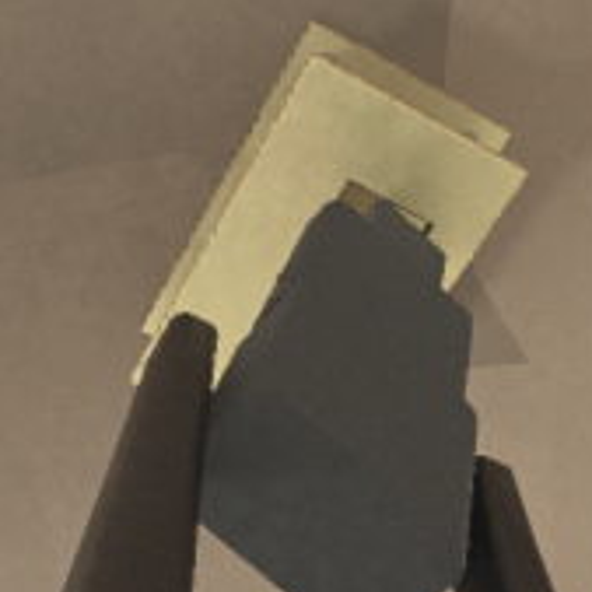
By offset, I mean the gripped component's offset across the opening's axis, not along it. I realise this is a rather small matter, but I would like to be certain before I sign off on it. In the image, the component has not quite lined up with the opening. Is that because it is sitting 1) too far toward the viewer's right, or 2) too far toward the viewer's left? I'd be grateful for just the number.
1
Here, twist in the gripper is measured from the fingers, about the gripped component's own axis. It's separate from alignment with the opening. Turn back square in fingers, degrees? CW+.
-12°
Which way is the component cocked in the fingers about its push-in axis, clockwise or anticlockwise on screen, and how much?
clockwise, 12°
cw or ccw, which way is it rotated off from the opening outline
cw
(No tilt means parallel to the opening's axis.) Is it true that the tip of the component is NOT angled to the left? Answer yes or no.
yes
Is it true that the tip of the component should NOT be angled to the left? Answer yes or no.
no
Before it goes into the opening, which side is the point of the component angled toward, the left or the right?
It's angled toward the right.
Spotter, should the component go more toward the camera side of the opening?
Yes
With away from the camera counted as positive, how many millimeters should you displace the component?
-3 mm
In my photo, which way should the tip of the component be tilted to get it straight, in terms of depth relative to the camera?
Toward the camera
